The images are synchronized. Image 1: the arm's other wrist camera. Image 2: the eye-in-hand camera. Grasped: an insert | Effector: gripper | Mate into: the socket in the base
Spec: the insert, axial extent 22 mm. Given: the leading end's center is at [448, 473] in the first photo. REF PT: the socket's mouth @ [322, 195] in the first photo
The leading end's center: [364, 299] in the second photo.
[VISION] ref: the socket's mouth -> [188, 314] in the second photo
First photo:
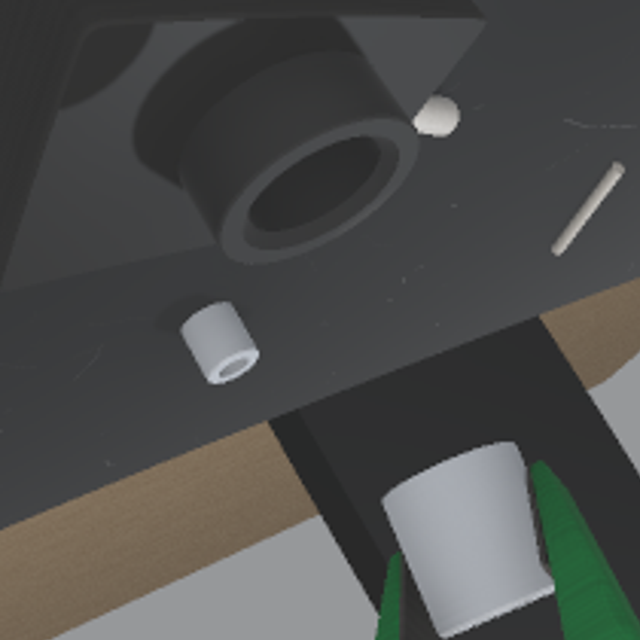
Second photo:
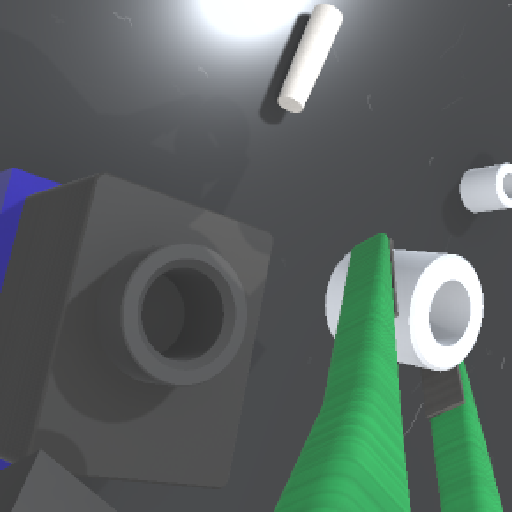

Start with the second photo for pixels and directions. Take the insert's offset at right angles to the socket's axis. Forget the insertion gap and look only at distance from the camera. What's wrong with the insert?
Too far from the camera.

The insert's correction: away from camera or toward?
Toward the camera.

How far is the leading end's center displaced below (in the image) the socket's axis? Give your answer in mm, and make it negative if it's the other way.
-2.7

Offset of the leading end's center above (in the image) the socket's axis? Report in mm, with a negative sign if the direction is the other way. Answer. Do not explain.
2.7

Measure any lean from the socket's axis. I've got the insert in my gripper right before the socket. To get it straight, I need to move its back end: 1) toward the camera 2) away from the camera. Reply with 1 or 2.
1

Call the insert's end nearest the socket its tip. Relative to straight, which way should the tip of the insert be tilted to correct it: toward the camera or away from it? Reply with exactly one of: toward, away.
away

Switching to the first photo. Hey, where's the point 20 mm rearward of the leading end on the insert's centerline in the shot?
[503, 599]

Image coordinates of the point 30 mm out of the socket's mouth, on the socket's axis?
[430, 367]

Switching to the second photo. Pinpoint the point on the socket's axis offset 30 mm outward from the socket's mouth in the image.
[267, 314]

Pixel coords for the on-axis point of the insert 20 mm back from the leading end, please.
[442, 311]

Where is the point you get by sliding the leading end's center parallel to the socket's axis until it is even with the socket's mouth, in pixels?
[245, 301]

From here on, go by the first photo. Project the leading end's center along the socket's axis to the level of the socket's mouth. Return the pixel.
[311, 249]
